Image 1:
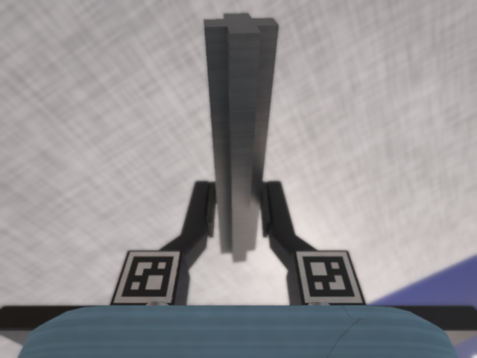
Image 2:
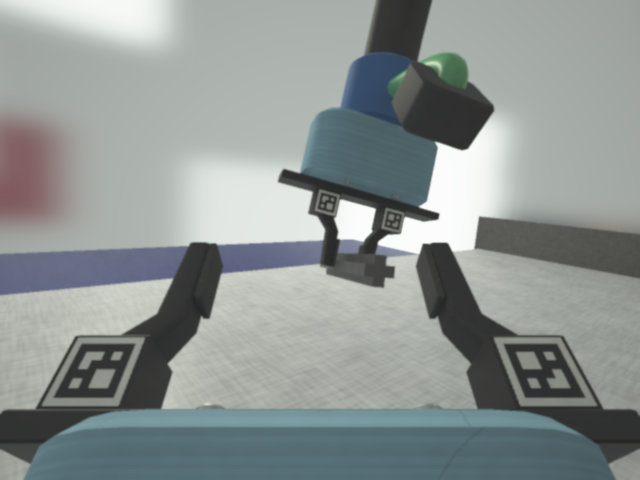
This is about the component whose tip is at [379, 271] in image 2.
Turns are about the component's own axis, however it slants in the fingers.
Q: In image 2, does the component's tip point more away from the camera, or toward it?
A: toward
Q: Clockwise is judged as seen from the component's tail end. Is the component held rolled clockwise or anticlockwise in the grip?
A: clockwise
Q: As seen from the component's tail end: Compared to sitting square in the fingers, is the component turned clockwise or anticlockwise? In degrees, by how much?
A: clockwise, 7.2°
